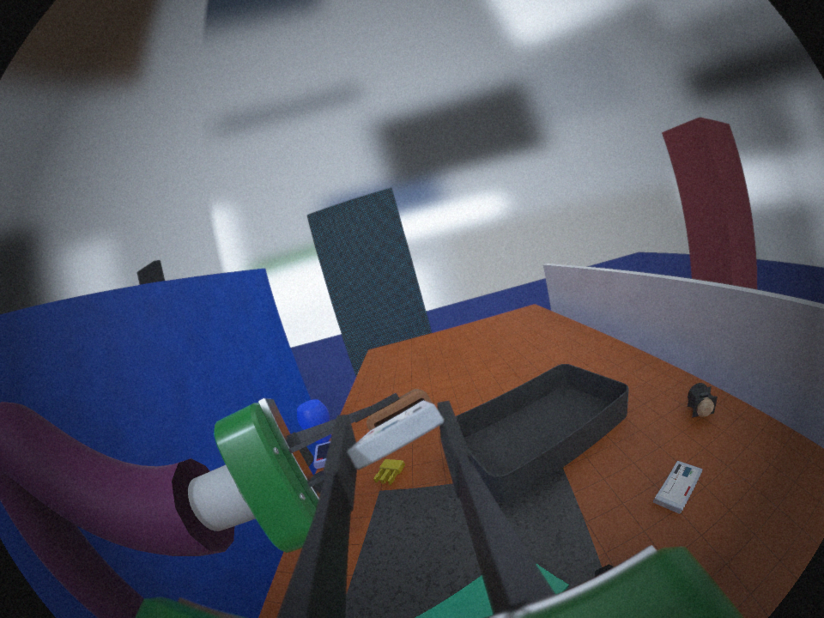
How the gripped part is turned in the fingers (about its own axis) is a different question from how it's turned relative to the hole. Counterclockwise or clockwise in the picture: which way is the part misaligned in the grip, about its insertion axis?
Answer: counterclockwise
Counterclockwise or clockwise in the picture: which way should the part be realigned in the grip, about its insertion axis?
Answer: clockwise
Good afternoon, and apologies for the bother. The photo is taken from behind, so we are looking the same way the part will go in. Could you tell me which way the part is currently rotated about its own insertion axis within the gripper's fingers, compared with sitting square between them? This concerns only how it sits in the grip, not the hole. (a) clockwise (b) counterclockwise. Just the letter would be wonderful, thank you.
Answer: b
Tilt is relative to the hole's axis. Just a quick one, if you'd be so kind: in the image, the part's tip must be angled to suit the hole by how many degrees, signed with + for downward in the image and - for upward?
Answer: -2°
